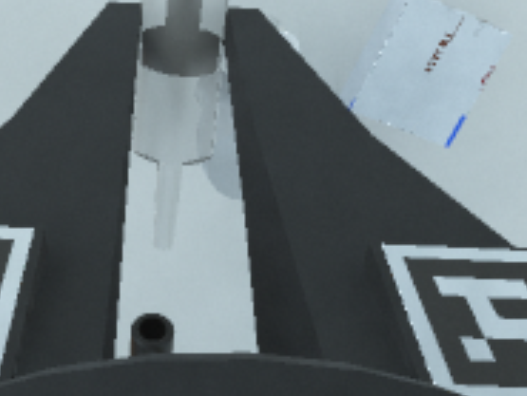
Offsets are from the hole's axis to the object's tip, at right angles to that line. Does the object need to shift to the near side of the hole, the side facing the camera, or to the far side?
near
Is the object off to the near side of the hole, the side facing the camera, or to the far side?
far
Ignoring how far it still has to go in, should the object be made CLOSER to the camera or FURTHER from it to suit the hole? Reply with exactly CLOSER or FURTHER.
CLOSER
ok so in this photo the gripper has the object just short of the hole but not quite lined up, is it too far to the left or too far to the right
too far to the right
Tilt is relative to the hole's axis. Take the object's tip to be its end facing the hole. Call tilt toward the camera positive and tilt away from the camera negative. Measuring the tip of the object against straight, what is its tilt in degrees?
+10°
